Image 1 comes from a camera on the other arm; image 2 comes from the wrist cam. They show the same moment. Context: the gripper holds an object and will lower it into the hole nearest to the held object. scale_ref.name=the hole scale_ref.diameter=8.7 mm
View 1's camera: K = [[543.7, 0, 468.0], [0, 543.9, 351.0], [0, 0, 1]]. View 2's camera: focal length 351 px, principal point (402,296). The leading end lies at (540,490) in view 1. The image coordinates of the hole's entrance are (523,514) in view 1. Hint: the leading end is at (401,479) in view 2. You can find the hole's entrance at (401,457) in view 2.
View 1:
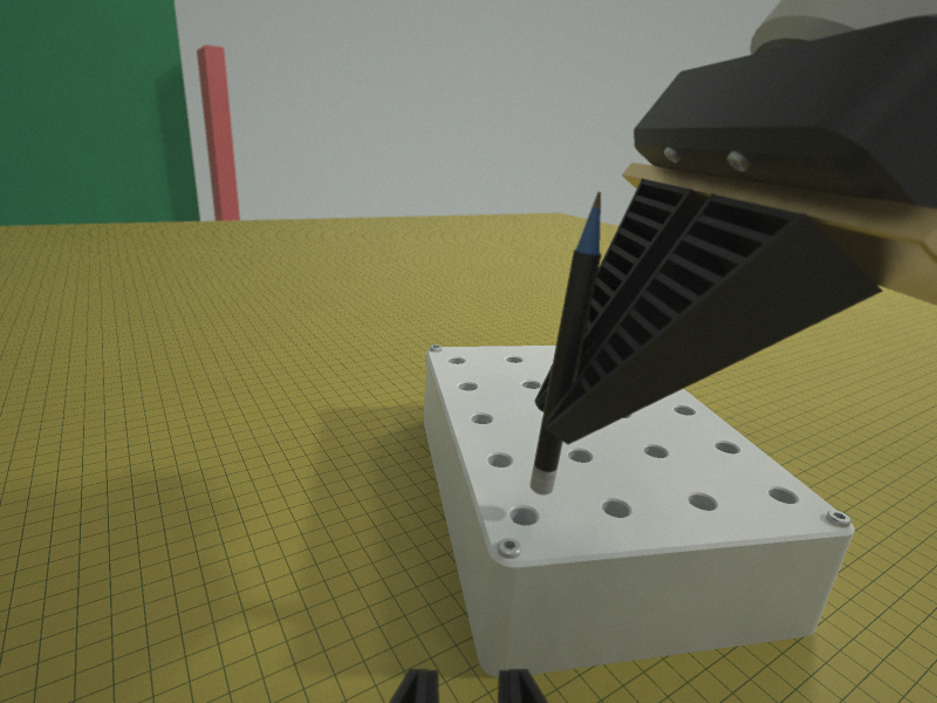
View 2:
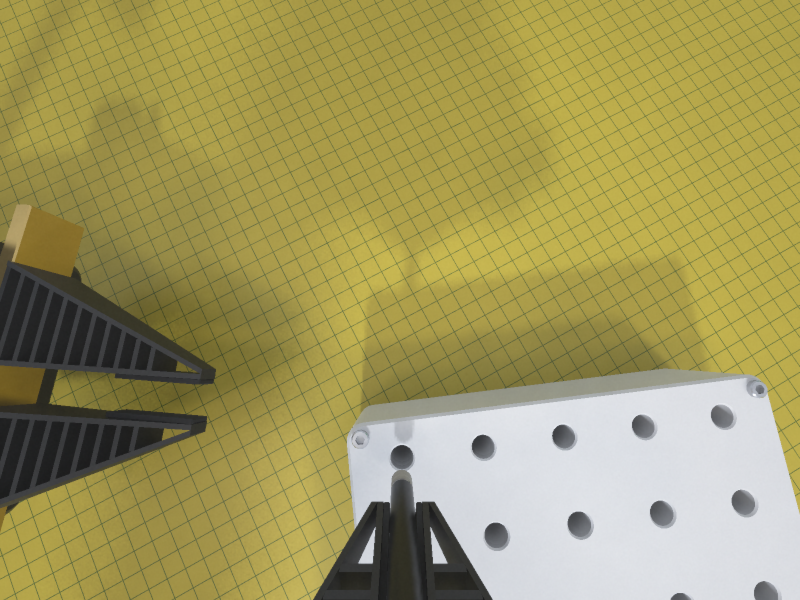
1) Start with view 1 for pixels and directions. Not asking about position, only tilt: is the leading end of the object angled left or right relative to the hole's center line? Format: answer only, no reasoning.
left
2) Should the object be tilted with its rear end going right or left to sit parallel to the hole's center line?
left
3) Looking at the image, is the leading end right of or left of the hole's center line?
right
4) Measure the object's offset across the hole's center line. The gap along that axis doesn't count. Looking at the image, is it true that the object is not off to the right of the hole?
No
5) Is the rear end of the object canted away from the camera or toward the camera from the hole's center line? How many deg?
away, 2 degrees
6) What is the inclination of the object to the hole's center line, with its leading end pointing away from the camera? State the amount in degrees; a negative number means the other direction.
-2
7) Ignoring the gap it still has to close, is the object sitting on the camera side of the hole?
No
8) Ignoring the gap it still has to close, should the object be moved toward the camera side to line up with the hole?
Yes
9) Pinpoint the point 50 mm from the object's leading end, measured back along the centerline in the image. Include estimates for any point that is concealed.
(571,335)
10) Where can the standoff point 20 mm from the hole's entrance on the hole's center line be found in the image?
(530,459)
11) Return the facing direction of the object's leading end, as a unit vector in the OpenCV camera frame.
[-0.12, 0.93, 0.35]
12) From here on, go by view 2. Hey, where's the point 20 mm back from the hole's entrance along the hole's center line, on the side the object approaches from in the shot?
(402,476)
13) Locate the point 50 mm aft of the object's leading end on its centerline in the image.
(404,584)
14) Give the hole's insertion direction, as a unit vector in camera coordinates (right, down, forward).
[0.00, 0.15, 0.99]
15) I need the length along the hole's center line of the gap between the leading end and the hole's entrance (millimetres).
9.3 mm
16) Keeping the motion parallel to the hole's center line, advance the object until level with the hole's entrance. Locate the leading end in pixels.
(401,470)
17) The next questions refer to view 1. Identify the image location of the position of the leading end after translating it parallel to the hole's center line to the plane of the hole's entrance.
(537,515)
